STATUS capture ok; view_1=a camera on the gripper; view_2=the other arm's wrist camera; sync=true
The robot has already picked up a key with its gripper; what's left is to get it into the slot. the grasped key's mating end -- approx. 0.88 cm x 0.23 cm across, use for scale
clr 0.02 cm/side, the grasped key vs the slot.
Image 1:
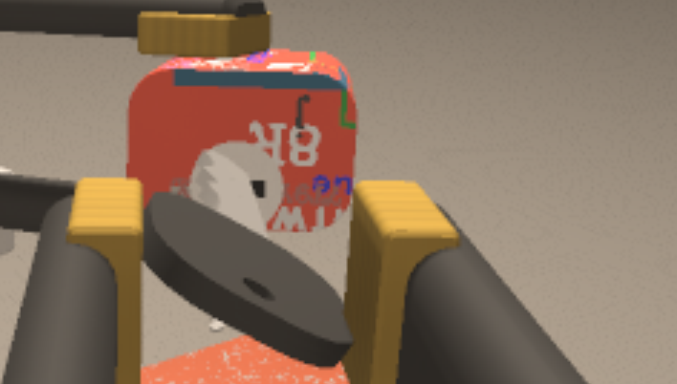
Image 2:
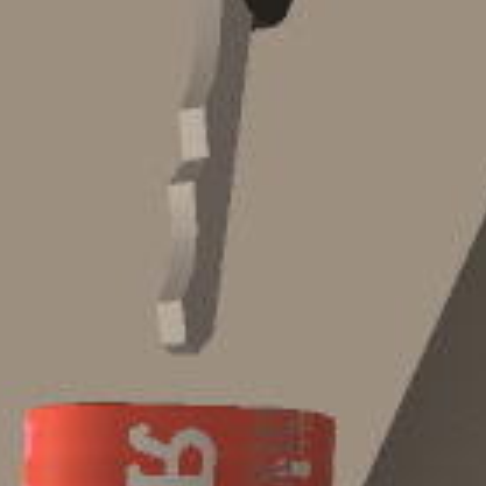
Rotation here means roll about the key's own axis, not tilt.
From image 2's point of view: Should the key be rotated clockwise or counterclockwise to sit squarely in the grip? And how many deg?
Clockwise, 29 deg
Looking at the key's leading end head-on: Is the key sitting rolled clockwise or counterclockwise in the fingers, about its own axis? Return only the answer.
Counterclockwise
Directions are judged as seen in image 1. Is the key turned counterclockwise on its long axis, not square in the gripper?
No
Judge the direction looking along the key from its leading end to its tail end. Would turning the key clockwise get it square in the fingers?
Yes
